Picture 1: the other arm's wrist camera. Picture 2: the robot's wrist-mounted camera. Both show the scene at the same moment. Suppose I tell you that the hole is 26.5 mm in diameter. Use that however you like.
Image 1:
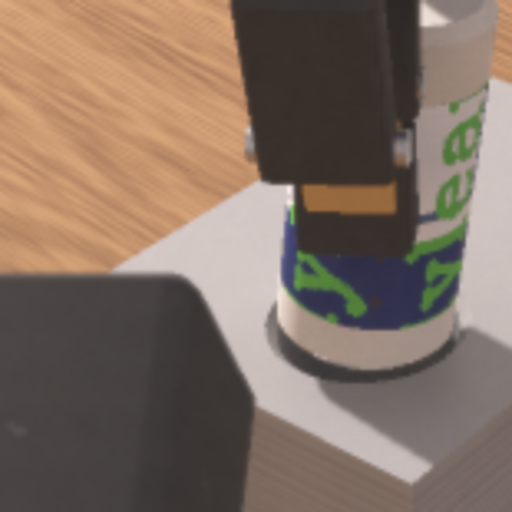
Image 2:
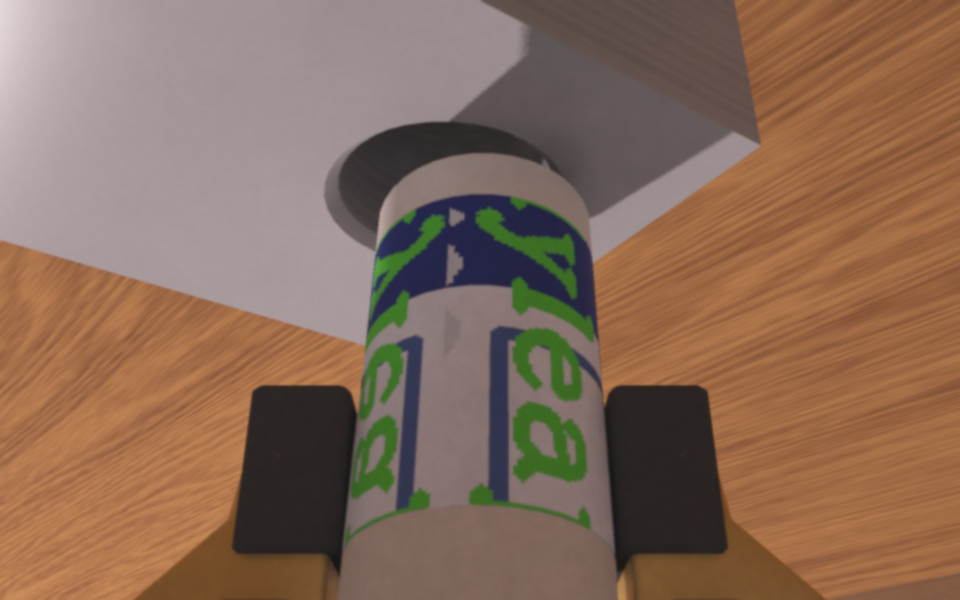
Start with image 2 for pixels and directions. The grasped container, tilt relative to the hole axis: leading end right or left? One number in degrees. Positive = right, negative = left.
1
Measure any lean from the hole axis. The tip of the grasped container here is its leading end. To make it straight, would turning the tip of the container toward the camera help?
Yes
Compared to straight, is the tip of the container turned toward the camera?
No
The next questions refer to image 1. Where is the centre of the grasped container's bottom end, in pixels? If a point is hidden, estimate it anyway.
[364, 324]
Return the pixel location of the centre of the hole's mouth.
[368, 320]
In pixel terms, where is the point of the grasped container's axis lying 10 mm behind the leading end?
[371, 267]
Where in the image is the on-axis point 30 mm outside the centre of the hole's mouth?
[357, 145]
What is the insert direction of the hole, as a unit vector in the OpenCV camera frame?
[-0.04, 0.87, 0.50]
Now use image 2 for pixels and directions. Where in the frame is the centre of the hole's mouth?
[446, 201]
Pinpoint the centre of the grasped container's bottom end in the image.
[484, 219]
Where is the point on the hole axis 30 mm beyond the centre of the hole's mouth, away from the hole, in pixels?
[441, 430]
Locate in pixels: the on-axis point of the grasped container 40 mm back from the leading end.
[479, 526]
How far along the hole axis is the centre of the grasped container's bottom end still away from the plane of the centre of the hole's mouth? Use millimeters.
2.7 mm
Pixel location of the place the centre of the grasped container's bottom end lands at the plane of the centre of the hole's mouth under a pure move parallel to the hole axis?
[484, 200]
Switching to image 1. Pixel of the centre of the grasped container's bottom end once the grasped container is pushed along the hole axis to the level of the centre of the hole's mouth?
[365, 339]
